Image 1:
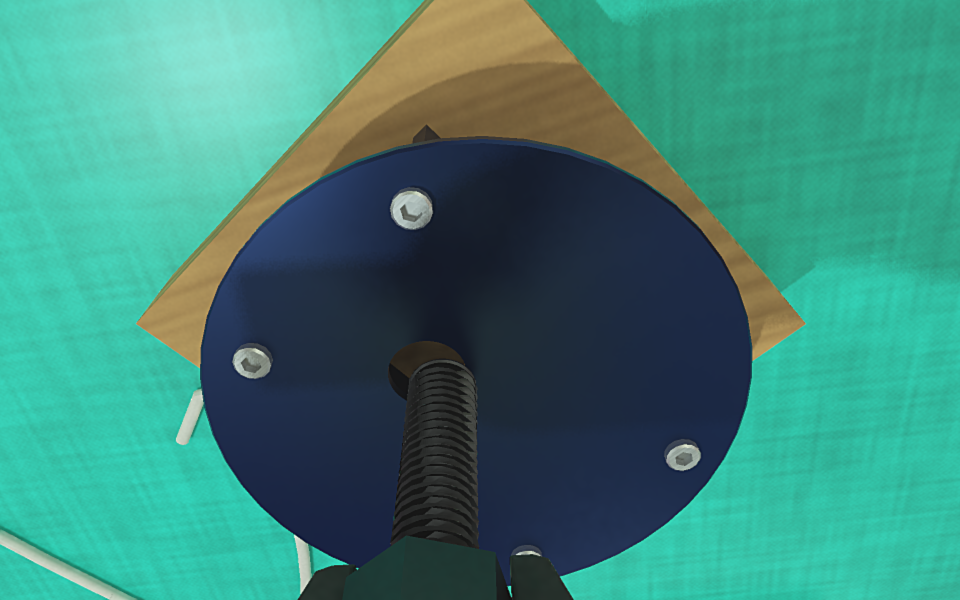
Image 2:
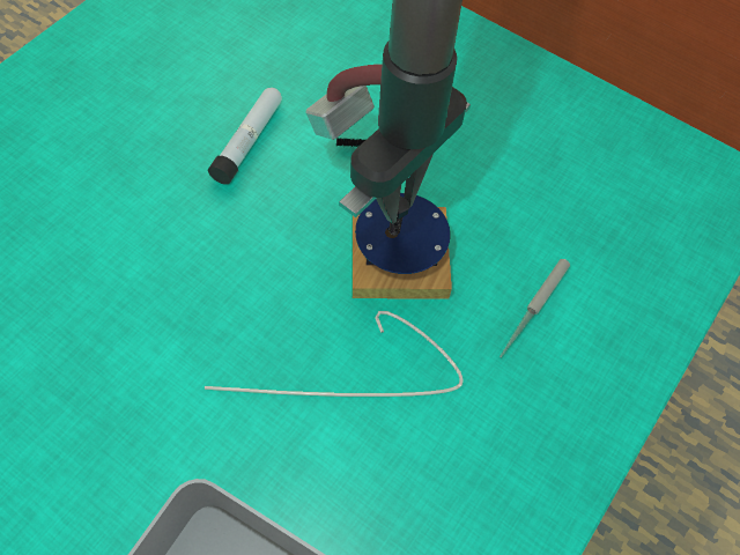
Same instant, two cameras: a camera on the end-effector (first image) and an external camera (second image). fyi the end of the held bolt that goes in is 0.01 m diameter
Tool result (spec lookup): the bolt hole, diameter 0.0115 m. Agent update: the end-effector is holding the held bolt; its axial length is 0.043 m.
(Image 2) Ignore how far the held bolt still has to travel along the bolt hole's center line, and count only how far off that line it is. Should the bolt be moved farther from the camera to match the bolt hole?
No
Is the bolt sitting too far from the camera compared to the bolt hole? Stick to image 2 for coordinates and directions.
Yes
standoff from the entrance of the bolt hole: 1 mm
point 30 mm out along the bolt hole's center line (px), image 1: (417, 534)
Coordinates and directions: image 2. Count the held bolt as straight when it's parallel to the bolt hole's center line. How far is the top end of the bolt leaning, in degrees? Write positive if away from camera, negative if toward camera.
-2°
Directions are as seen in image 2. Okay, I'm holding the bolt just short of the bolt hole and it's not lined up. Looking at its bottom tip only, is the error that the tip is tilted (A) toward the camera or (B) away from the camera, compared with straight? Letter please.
B
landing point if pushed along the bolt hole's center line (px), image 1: (443, 379)
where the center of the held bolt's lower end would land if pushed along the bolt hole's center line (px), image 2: (394, 231)
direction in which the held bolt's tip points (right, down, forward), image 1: [0.00, -0.53, 0.85]
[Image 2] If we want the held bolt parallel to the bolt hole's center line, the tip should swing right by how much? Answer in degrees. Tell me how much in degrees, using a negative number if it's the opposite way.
1
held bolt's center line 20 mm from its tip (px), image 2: (396, 218)
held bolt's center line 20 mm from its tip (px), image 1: (437, 488)
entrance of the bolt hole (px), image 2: (391, 232)
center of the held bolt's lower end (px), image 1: (443, 384)
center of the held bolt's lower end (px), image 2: (394, 230)
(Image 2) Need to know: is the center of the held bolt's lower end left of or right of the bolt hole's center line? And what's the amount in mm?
2 mm right
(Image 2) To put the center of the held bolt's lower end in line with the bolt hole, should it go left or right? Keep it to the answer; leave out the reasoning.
left
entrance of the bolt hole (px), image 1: (427, 374)
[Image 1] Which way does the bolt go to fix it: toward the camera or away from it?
Toward the camera, 1 mm.
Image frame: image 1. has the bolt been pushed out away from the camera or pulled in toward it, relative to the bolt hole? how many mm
pushed out away from the camera, 1 mm
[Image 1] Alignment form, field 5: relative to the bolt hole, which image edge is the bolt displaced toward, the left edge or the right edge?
Right edge
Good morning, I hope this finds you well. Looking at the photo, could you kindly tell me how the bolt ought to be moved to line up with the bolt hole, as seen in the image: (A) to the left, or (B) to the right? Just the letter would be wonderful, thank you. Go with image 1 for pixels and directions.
A
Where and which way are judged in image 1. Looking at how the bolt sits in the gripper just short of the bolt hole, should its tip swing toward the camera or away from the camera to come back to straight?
Its tip should swing 2° away from the camera.
